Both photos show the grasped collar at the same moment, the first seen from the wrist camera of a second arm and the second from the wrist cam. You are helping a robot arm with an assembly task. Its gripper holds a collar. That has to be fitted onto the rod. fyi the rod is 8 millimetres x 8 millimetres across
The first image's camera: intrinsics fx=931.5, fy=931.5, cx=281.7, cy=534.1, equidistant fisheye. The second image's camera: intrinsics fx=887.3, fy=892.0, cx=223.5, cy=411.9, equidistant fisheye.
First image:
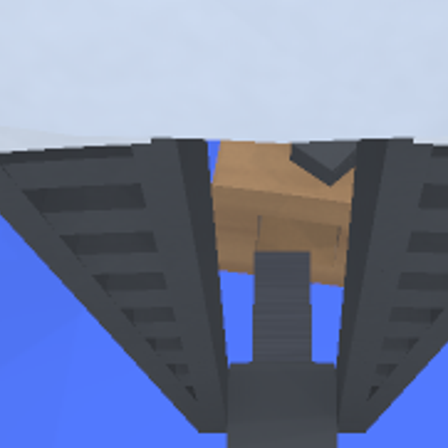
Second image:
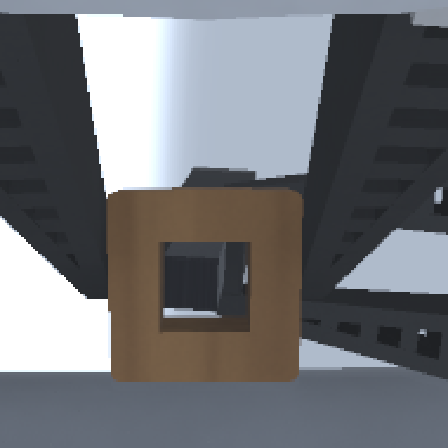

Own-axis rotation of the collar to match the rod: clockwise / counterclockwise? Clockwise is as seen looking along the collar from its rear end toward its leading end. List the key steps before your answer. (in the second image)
Across its leading end, its midline runs from (117, 275) to (291, 275)
Matched to the rod, that would run from (117, 271) to (291, 279)
So it's rolled about 3° counterclockwise
=> clockwise

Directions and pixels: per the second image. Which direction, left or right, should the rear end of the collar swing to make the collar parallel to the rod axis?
left

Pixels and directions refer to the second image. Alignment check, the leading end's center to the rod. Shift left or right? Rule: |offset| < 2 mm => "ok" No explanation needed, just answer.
ok

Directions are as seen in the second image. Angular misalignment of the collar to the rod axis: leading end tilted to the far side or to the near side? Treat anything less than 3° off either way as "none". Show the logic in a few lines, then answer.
If it were straight, the collar would be seen about 15° from end-on
It's seen about 7° from end-on
Its rear end leans 15 - 7 = 8° to the near side, so its leading end points to the far side
=> far side

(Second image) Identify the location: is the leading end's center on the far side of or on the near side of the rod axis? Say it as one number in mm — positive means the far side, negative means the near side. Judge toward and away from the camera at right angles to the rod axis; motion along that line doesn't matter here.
-2.7
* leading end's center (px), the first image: (297, 241)
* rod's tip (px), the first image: (282, 264)
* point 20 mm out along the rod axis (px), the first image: (282, 160)
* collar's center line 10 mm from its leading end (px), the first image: (305, 185)
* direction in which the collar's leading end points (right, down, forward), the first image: [-0.13, 0.97, -0.22]
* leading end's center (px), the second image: (204, 275)
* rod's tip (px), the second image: (190, 284)
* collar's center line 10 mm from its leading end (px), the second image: (204, 284)
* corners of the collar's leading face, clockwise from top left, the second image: (116, 188), (293, 188), (290, 360), (119, 361)
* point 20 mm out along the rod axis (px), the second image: (174, 325)
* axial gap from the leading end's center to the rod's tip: 2.5 mm
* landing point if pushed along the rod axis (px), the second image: (206, 270)
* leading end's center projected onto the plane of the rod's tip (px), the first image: (297, 255)
